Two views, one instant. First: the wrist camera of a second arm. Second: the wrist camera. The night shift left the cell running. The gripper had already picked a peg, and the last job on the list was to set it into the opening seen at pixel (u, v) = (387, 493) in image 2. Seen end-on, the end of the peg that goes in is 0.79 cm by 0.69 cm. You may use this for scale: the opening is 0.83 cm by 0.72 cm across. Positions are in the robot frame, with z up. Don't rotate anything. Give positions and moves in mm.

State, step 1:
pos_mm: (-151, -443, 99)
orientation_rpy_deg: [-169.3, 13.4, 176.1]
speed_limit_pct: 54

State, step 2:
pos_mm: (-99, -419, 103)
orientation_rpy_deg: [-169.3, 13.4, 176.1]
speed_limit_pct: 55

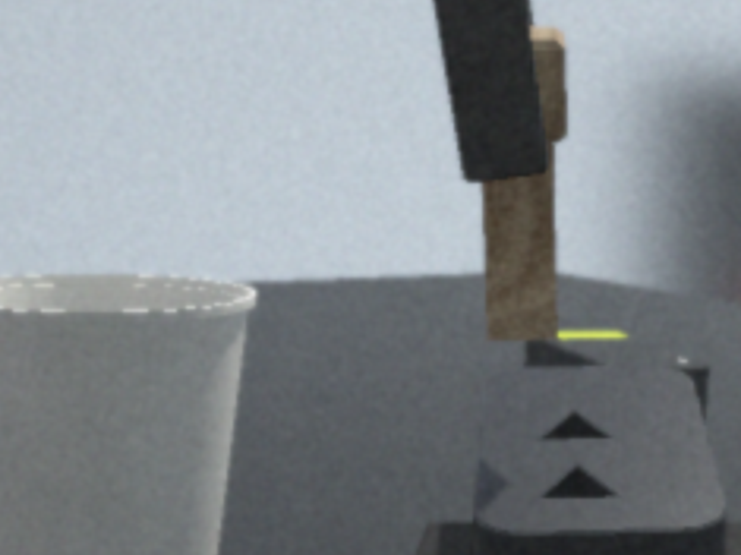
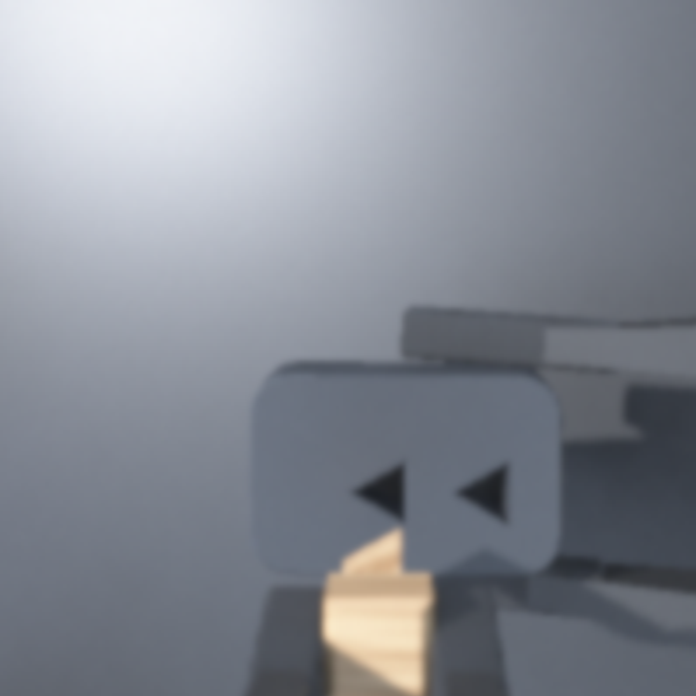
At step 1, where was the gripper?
(-151, -443, 99)
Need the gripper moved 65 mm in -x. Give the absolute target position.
(-164, -419, 103)
